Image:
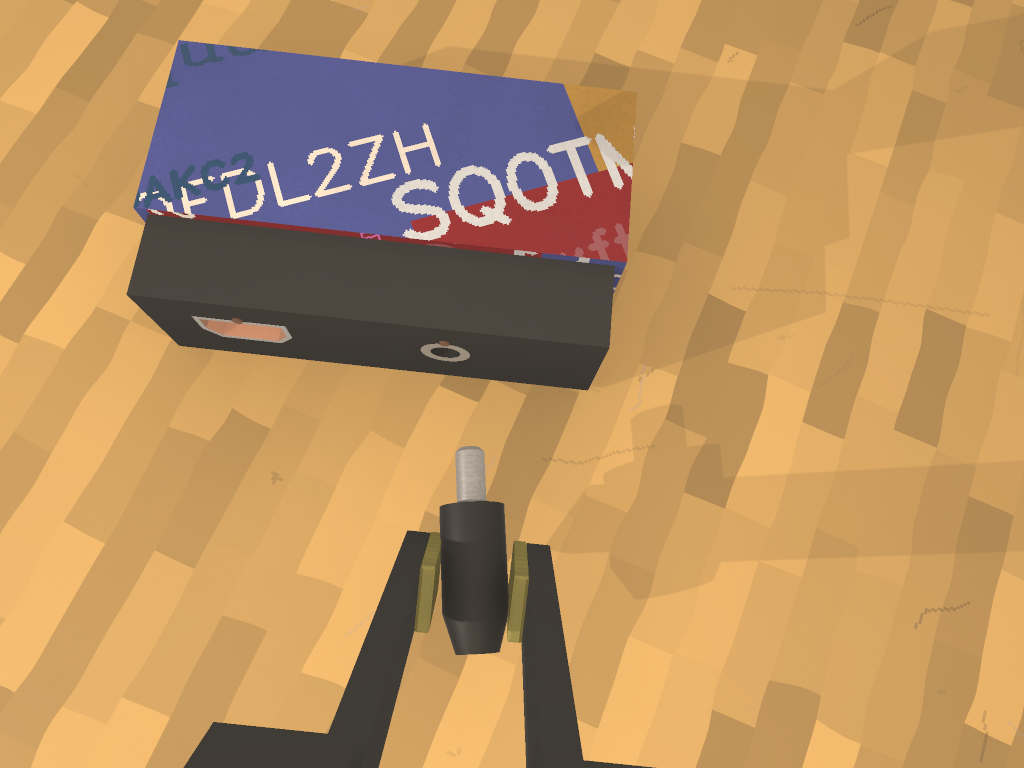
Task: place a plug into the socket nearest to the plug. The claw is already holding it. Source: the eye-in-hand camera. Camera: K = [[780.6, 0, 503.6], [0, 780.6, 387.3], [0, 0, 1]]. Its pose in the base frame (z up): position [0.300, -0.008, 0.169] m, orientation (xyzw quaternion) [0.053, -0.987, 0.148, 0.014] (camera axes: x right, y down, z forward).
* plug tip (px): [469, 448]
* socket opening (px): [445, 352]
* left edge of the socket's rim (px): [430, 350]
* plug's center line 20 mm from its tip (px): [473, 555]
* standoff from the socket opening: 20.7 mm
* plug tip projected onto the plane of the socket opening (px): [481, 346]
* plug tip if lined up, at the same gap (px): [432, 450]
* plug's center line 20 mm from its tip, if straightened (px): [457, 554]

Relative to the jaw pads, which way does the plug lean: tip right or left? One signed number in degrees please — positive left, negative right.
9

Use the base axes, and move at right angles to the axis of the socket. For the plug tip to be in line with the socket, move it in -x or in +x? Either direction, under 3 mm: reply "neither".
+x

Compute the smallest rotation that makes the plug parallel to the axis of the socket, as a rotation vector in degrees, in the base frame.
[0, 0, -9]

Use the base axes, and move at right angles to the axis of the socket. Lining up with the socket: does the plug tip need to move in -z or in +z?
-z

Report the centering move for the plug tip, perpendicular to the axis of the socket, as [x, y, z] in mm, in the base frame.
[7.4, 0.0, -6.2]

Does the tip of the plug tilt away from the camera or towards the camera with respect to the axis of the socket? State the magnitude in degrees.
0 degrees

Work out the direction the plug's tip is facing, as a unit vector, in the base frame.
[0.15, -0.99, 0.01]

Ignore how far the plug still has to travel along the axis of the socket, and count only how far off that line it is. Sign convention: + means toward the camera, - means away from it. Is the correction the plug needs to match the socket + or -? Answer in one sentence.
The correction is -.

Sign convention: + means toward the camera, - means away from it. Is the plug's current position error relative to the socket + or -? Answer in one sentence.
The error is +.
